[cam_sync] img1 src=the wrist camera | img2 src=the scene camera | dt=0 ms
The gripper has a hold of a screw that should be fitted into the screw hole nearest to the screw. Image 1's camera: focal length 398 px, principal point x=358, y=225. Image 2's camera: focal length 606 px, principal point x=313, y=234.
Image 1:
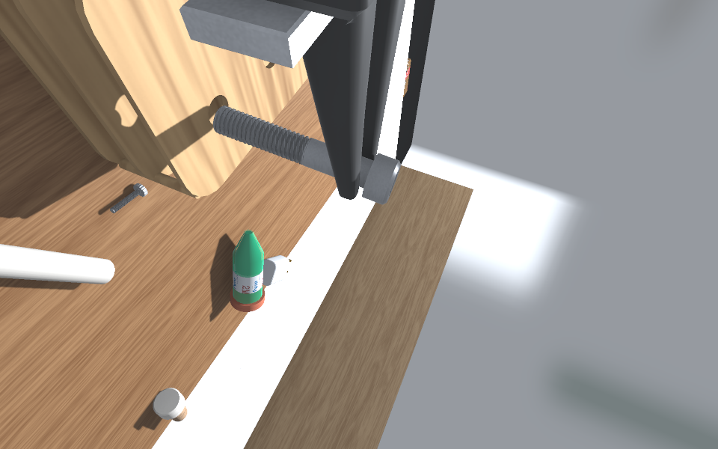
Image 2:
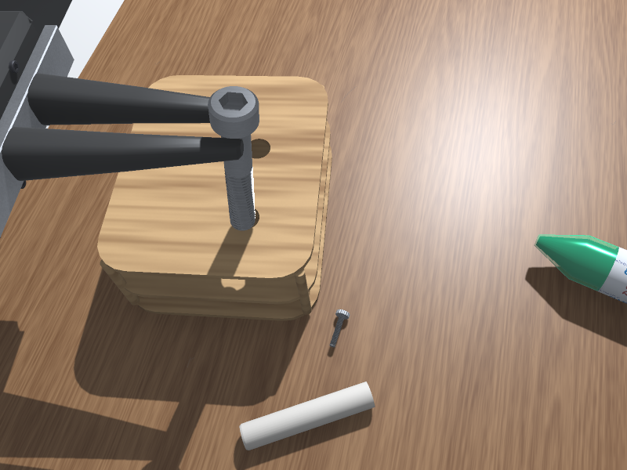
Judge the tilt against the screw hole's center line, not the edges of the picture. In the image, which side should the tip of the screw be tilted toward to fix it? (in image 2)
Right
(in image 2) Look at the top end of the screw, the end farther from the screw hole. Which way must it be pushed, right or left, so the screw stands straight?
Left
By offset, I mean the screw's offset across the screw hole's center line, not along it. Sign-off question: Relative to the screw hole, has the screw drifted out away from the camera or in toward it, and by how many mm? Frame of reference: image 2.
In toward the camera, 3.7 mm
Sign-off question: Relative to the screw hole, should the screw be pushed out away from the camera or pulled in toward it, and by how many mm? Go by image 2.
Out away from the camera, 3.7 mm
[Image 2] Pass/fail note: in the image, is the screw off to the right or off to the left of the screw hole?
Off to the left
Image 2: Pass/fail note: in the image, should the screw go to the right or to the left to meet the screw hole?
To the right
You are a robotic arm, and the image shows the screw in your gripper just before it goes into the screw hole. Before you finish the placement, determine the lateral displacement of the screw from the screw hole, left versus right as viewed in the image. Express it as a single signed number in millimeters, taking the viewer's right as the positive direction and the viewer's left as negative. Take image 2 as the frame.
-1.9 mm
